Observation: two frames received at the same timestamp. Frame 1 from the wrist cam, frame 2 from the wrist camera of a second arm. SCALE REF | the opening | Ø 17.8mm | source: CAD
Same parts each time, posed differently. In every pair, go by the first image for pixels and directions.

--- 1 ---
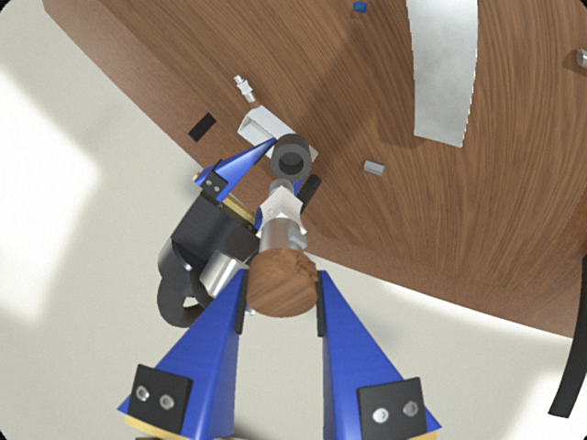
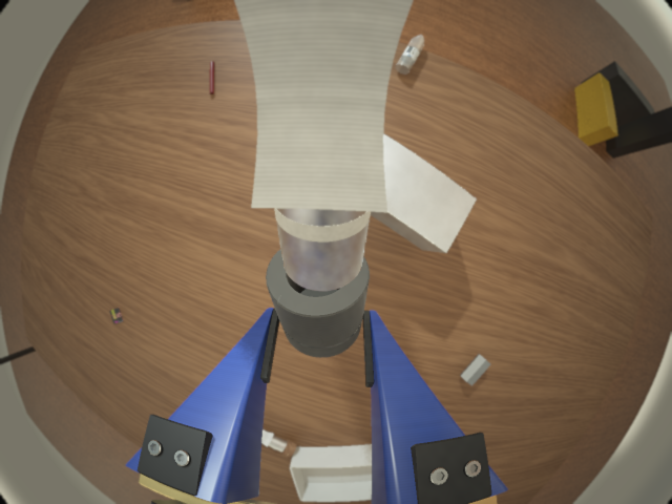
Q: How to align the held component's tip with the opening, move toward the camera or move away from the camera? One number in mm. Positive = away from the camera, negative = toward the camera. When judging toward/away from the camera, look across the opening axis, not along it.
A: -11

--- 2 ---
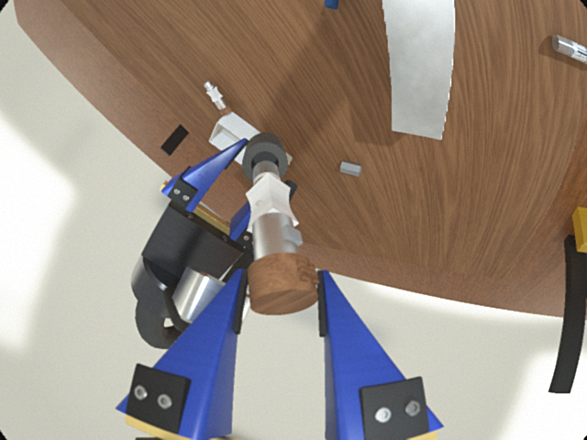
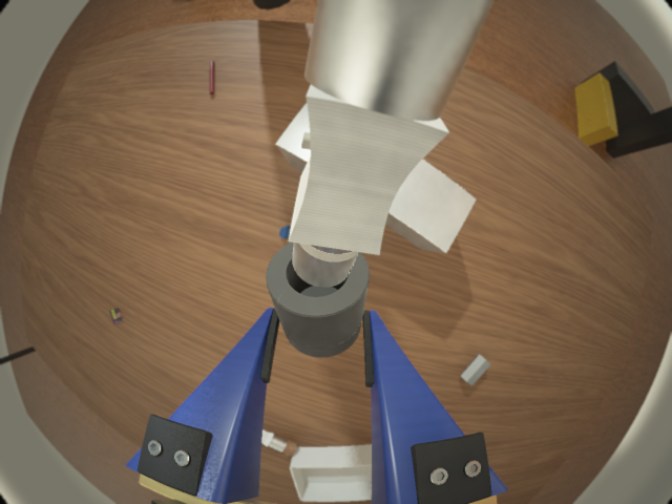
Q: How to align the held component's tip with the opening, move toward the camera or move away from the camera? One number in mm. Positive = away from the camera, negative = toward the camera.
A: -2

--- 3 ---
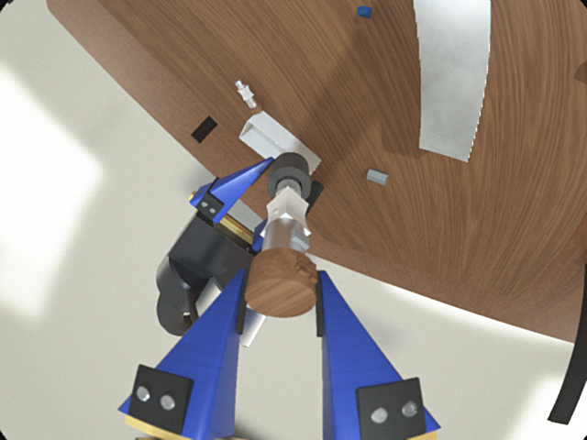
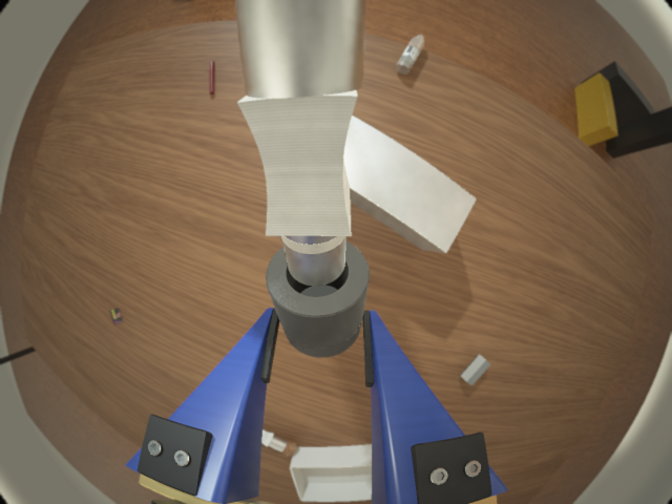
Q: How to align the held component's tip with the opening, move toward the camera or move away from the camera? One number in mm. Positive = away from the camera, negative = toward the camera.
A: 0
